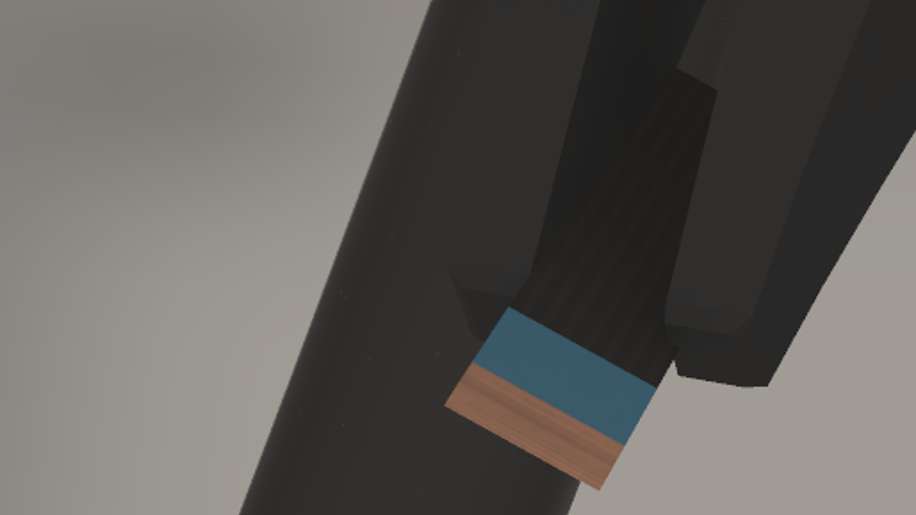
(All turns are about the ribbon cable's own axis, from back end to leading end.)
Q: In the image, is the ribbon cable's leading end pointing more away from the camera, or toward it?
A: toward

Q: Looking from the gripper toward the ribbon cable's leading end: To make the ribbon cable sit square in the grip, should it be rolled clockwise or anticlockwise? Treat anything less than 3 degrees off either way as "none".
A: clockwise

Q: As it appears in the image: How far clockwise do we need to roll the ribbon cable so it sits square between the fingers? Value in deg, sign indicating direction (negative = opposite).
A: -23
